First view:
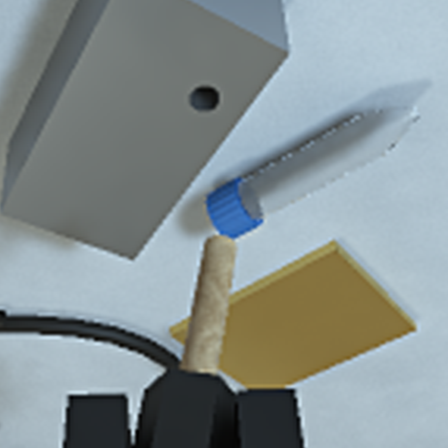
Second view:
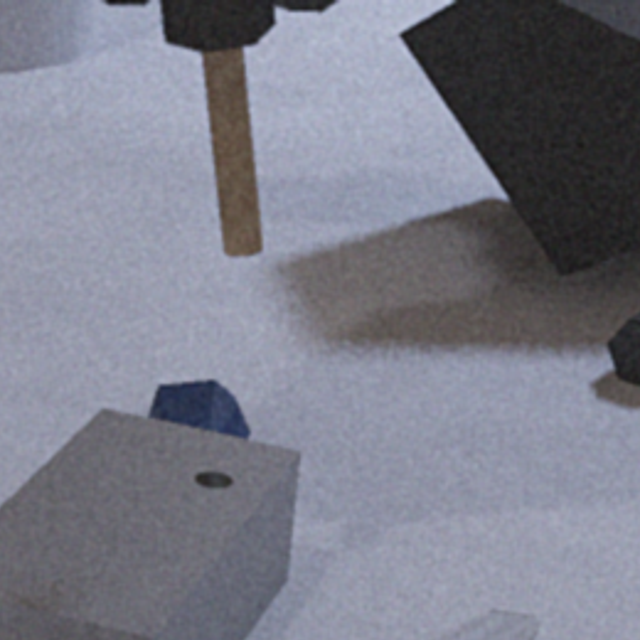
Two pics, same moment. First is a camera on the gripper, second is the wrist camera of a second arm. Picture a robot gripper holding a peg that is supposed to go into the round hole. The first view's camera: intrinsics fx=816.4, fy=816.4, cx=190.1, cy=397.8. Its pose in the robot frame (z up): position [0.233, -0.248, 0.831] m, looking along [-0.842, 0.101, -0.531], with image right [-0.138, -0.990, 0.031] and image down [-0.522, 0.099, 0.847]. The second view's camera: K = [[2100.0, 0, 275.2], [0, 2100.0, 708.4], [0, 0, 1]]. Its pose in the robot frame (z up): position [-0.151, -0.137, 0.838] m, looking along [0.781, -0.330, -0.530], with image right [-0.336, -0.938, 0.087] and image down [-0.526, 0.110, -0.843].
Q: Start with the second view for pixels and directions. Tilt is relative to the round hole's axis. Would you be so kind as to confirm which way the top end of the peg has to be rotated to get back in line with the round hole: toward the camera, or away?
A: Away

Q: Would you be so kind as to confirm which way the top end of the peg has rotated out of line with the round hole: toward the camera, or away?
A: Toward

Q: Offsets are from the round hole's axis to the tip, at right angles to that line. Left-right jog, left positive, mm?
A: 1.7 mm

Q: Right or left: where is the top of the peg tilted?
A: left

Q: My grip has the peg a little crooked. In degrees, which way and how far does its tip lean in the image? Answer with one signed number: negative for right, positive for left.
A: -10°
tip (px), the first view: (220, 246)
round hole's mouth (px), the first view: (204, 99)
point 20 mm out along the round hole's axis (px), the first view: (208, 169)
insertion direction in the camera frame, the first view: [-0.03, -0.85, 0.53]
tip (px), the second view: (243, 249)
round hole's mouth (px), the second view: (213, 480)
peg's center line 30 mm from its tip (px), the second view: (221, 44)
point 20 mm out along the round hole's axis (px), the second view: (223, 360)
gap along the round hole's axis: 38.0 mm
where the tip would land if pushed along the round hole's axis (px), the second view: (224, 484)
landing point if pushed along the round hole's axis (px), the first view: (211, 105)

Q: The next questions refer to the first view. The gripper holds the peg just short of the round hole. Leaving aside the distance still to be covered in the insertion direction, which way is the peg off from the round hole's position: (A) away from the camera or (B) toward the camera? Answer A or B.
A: A

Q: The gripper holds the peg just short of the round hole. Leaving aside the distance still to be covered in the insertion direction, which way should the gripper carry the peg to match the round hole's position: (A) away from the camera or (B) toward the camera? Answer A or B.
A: B
